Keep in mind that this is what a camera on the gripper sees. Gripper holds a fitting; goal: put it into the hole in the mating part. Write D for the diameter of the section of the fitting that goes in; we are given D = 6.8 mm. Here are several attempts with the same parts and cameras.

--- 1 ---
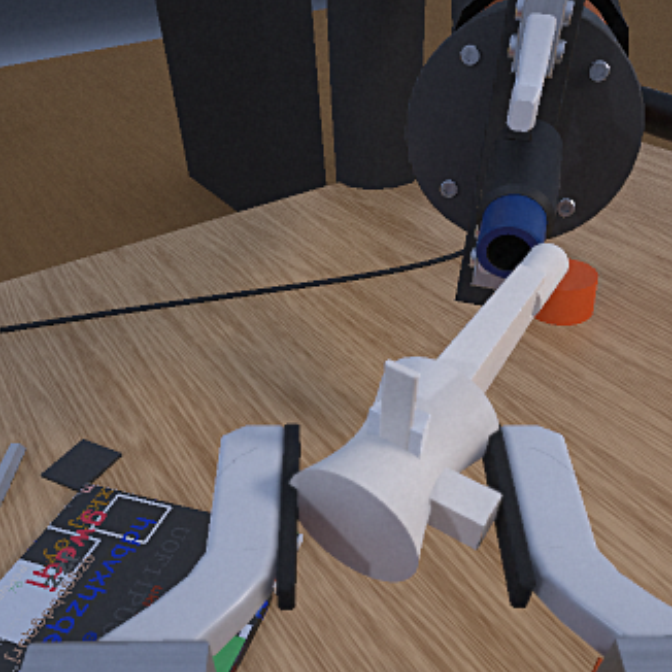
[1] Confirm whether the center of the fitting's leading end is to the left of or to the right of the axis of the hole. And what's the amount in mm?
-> 7 mm right
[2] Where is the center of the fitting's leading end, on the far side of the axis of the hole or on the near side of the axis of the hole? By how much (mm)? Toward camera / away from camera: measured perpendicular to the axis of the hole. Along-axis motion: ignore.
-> 5 mm to the near side
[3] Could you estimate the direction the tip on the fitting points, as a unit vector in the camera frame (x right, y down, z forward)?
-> [0.54, -0.57, 0.62]

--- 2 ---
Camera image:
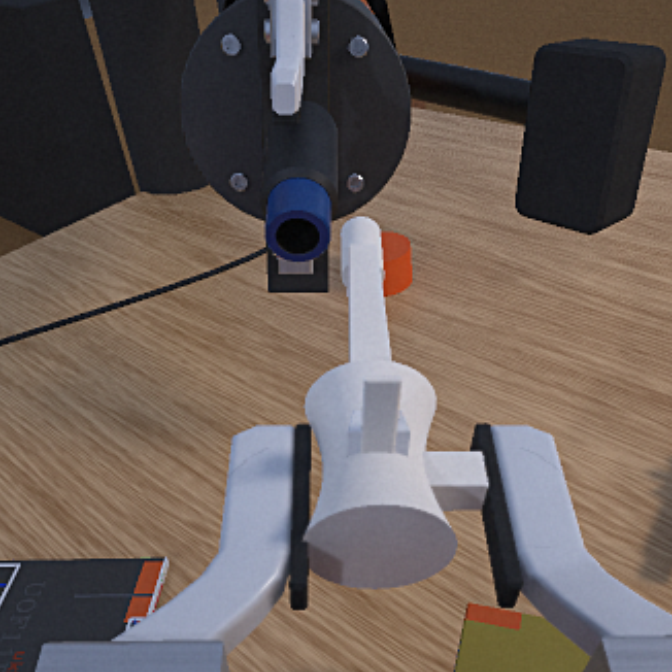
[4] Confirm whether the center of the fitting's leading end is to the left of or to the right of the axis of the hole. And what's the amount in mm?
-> 11 mm right
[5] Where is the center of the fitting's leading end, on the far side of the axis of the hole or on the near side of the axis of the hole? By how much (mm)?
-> 5 mm to the near side
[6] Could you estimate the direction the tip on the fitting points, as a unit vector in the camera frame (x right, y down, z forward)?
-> [-0.02, -0.69, 0.72]

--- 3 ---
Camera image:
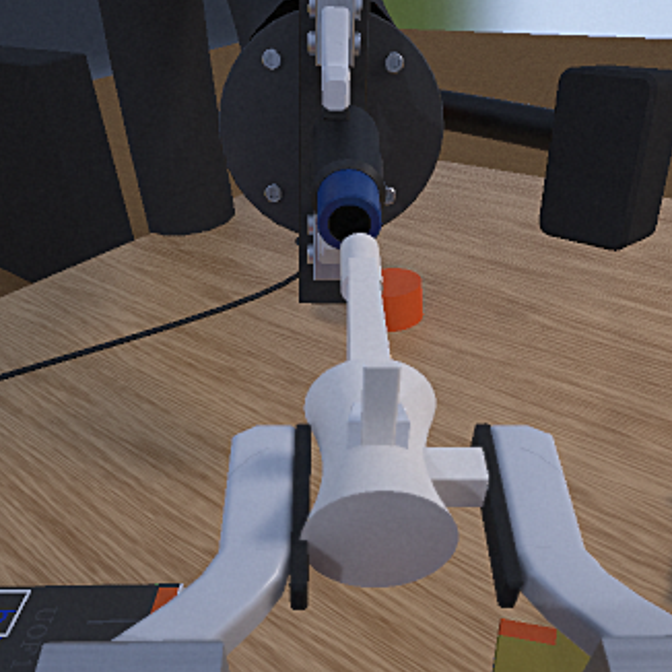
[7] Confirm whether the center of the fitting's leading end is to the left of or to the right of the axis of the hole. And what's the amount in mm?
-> 2 mm right
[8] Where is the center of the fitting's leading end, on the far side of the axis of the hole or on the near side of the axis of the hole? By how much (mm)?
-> 0 mm
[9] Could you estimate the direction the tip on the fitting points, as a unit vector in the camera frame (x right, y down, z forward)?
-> [-0.02, -0.64, 0.77]

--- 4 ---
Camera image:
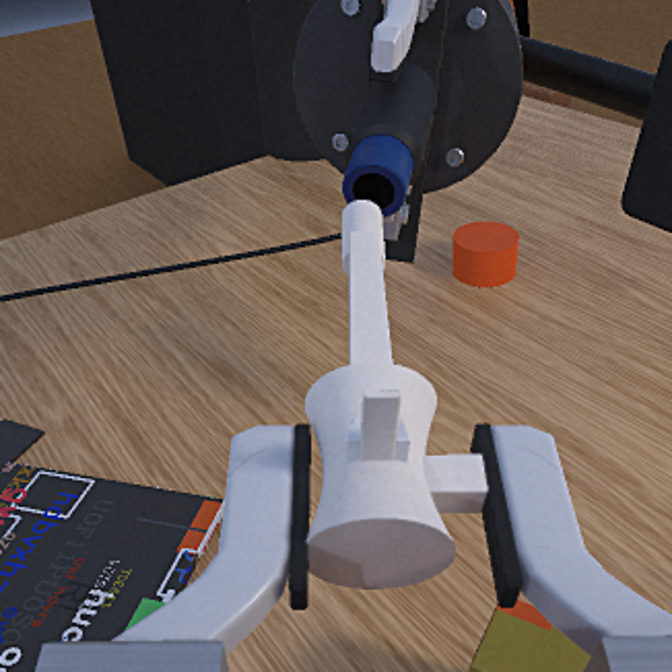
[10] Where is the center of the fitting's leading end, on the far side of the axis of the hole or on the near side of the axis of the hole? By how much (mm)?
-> 3 mm to the near side
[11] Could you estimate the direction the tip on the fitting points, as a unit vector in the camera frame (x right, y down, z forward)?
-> [-0.02, -0.75, 0.66]
